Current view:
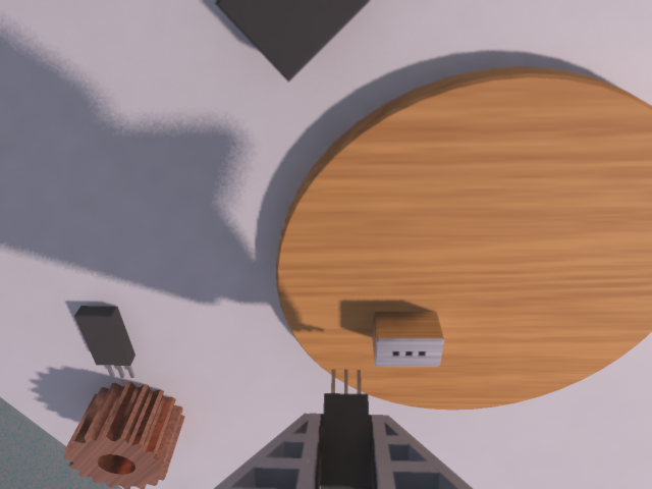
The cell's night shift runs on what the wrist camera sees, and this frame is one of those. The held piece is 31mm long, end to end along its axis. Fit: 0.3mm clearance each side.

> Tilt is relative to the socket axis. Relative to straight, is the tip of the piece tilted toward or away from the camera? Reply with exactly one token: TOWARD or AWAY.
TOWARD
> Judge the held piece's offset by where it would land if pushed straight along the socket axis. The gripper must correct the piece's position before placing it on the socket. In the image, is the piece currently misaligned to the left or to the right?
To the left
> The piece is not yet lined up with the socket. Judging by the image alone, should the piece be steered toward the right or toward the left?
Toward the right
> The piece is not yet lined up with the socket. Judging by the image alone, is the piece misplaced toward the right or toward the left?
Toward the left
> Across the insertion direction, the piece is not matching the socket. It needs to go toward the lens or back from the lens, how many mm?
Toward the lens, 4.7 mm.
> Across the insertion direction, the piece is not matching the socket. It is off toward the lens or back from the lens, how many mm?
Back from the lens, 4.7 mm.
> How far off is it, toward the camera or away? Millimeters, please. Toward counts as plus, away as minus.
-4.7 mm
